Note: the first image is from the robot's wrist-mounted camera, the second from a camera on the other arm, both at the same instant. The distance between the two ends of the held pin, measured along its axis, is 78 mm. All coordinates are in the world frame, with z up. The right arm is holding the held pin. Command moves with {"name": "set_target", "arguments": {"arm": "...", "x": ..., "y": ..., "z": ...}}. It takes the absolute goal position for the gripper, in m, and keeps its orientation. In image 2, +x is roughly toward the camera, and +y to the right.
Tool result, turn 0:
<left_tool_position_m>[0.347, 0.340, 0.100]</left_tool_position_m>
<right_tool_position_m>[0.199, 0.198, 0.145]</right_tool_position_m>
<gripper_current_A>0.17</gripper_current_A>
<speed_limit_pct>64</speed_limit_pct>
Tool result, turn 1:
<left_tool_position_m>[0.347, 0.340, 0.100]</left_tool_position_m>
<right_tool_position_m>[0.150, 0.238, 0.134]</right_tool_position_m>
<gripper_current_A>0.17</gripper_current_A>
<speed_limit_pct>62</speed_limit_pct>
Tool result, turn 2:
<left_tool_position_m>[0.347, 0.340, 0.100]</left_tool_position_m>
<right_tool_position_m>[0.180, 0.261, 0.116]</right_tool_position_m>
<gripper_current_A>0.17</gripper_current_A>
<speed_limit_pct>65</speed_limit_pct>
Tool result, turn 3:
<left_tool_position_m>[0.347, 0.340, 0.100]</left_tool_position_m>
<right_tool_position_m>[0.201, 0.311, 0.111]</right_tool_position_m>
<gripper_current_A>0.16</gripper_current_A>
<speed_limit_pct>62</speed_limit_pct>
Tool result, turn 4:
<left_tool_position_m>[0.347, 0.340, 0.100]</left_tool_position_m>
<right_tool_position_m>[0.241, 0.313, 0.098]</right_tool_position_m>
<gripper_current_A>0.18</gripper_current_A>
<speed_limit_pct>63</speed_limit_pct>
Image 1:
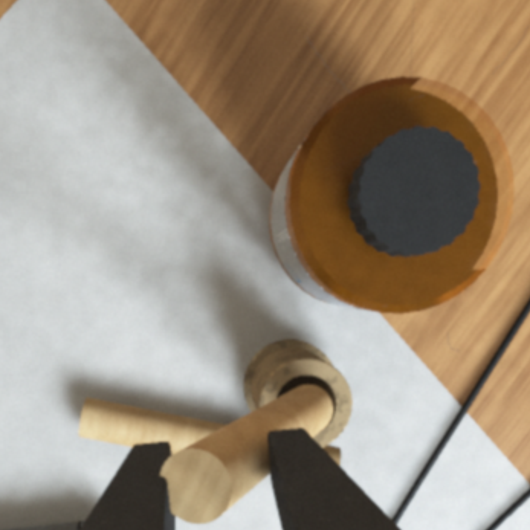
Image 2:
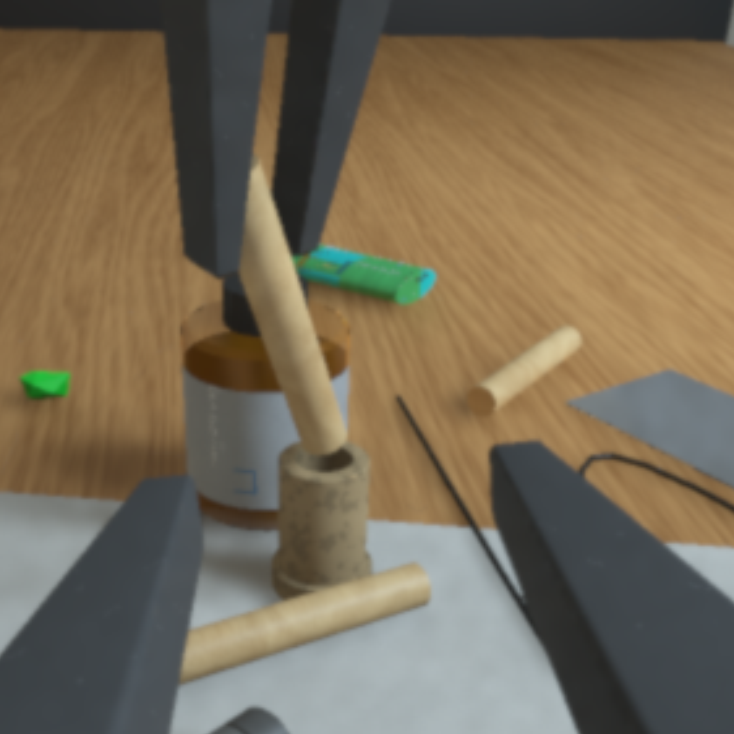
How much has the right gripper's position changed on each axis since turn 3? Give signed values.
[0.040, 0.002, -0.013]

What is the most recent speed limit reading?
63%
